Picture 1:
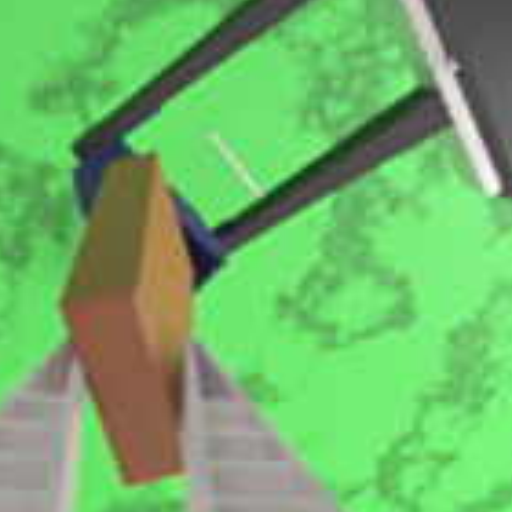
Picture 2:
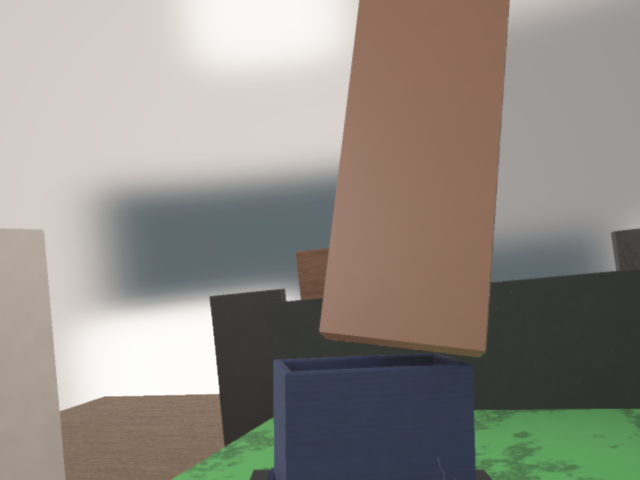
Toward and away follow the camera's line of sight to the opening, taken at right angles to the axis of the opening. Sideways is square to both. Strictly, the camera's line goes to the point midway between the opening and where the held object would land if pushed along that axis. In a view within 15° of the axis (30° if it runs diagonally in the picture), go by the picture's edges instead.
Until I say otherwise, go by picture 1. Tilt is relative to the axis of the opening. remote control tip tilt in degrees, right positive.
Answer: 8

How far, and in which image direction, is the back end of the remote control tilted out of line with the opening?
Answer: 8° to the left

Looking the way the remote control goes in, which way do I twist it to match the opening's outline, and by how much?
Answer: Counterclockwise, 29°

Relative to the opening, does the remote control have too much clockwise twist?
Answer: Yes.

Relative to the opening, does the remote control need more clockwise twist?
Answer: No.

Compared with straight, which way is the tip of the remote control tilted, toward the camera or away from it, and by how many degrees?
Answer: Away from the camera, 6°

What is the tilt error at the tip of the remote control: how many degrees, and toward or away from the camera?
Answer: 6° away from the camera

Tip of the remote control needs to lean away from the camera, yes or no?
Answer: No

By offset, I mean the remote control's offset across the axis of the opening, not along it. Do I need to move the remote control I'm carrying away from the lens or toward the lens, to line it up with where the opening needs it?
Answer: I need to move it away from the lens.

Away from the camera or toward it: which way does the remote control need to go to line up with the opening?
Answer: away

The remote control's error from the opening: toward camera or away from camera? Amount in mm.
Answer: Toward camera, 8 mm.

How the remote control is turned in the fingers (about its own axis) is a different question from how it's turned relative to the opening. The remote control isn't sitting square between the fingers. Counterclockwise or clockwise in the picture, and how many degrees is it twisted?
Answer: Counterclockwise, 19°

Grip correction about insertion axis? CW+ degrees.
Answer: +19°

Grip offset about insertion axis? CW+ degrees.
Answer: -19°
